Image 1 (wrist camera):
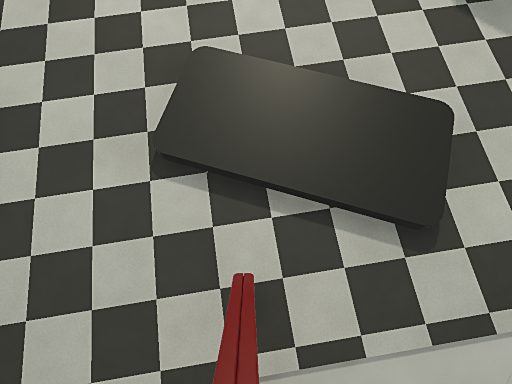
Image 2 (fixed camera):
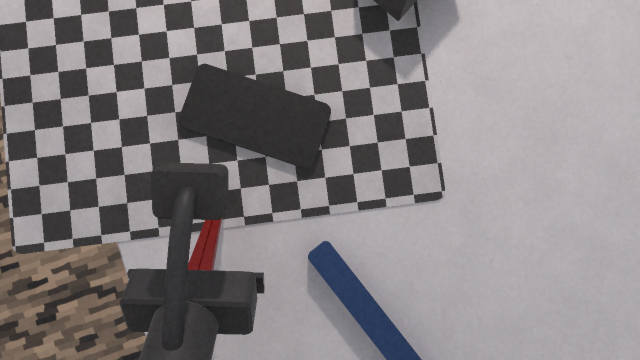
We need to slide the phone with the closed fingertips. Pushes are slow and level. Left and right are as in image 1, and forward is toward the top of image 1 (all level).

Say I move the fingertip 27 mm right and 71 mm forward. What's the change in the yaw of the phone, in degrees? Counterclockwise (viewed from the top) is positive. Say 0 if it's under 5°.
0

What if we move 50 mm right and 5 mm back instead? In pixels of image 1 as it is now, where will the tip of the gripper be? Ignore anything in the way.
(356, 290)

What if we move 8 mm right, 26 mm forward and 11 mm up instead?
(260, 215)

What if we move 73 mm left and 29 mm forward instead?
(93, 216)

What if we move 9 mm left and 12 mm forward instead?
(225, 252)
